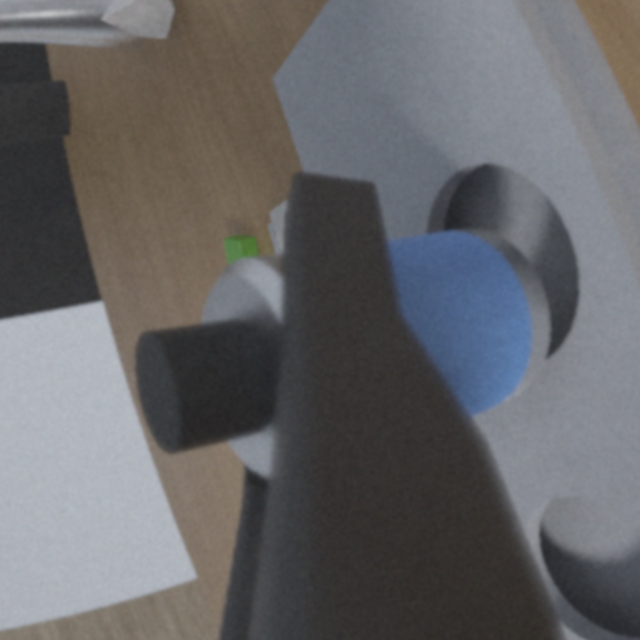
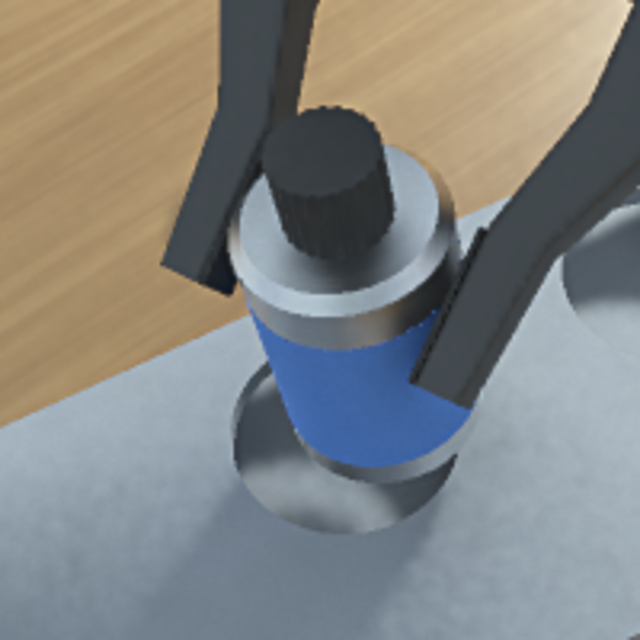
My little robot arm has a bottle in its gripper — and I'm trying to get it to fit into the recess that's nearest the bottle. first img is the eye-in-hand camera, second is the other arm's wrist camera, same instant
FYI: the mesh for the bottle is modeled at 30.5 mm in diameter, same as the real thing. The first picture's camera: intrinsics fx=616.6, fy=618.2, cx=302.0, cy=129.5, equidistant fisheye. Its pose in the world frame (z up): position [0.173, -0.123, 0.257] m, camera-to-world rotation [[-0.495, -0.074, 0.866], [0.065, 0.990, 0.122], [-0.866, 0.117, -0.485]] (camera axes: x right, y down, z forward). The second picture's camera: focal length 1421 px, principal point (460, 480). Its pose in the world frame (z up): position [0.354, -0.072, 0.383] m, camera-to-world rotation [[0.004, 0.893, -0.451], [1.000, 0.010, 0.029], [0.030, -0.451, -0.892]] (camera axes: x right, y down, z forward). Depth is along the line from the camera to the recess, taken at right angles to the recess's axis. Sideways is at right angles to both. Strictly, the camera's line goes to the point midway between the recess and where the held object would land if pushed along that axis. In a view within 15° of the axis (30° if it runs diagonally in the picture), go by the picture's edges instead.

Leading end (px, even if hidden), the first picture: (483, 315)
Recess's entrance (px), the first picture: (494, 268)
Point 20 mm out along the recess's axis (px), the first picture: (406, 300)
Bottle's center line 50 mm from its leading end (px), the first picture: (216, 382)
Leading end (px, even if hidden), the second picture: (388, 407)
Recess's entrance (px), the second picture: (345, 429)
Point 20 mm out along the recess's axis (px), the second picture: (340, 364)
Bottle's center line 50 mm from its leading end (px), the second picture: (333, 194)
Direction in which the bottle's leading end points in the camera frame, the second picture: [0.10, 0.50, 0.86]
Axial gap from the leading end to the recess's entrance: 4 mm
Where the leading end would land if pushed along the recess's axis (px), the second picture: (389, 420)
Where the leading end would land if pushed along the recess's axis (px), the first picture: (500, 307)
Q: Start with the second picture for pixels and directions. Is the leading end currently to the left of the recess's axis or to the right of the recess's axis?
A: Right
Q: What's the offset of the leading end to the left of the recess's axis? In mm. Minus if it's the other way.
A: -7
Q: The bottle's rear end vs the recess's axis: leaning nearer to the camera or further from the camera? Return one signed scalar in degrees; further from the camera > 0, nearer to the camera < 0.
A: 4
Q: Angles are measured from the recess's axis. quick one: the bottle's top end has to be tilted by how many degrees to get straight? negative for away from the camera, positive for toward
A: +4°
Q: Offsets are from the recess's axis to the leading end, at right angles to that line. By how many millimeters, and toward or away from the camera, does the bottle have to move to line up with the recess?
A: 1 mm toward the camera.
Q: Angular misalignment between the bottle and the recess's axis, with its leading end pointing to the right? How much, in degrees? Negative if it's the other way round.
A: 7
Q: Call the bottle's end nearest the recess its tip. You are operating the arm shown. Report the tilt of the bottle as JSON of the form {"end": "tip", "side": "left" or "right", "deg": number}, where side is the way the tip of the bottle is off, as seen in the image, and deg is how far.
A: {"end": "tip", "side": "right", "deg": 7}
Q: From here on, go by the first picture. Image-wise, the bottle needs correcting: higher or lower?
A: Higher
